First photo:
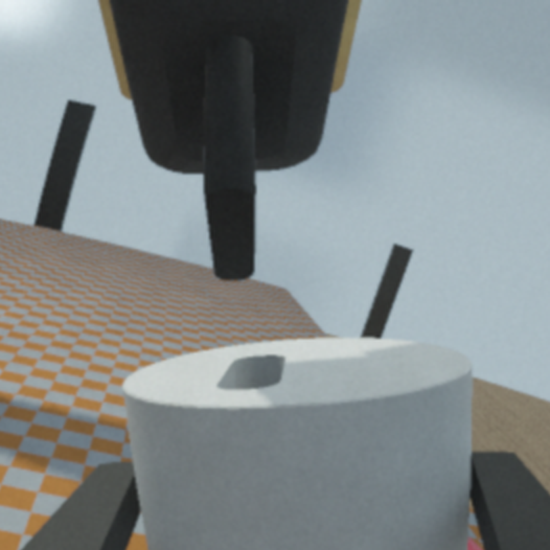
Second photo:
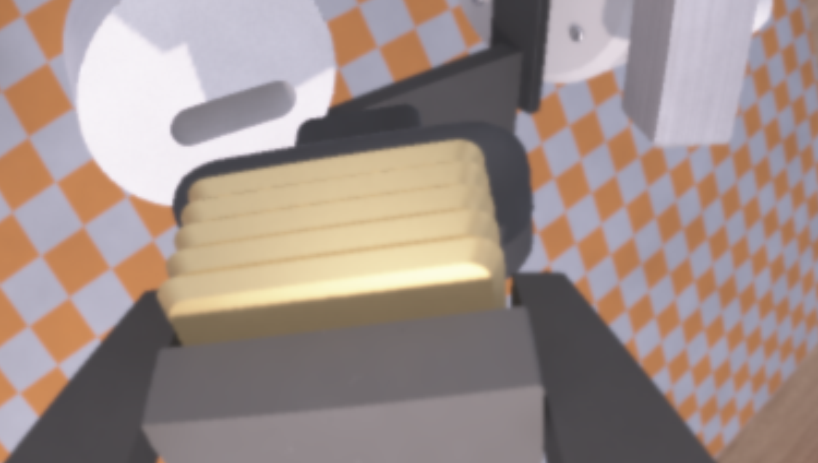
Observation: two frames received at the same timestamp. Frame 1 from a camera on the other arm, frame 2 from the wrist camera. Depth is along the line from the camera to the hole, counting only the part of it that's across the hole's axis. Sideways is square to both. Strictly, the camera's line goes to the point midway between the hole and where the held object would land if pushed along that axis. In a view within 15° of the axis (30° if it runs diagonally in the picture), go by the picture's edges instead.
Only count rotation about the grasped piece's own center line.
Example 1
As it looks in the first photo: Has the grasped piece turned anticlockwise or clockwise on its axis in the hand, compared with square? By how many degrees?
clockwise, 7°
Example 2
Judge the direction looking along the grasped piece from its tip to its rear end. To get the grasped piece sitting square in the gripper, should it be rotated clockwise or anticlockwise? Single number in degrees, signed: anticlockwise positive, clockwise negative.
7
